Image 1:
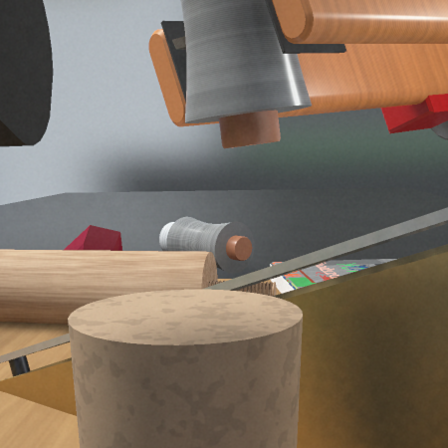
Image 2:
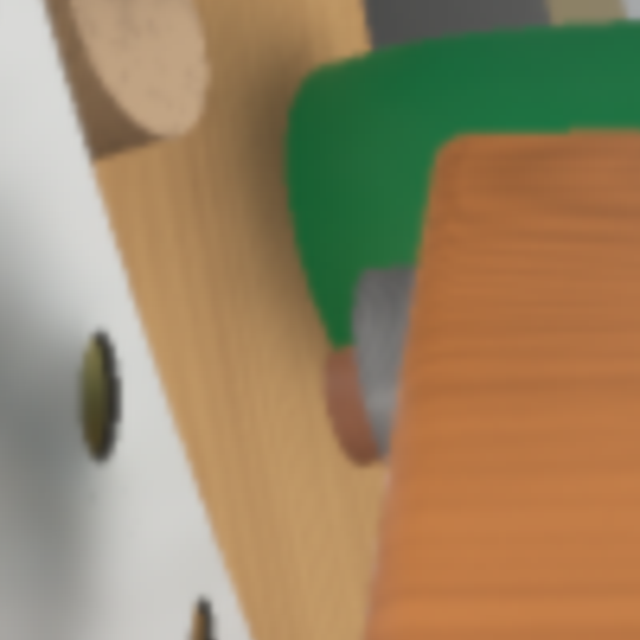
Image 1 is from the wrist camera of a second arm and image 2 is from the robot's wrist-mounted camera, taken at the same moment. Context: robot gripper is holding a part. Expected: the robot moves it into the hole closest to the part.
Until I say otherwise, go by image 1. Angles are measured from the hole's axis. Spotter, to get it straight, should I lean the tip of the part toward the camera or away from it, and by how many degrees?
Toward the camera, 11°

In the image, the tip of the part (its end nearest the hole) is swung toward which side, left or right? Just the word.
left

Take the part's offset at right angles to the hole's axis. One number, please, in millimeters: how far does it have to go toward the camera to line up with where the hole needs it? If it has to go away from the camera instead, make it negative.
+1.3 mm

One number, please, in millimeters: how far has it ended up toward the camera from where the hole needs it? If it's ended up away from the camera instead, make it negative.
-1.3 mm

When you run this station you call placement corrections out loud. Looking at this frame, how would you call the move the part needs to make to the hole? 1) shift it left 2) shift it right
2

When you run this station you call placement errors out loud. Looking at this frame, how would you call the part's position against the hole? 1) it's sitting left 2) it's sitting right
1
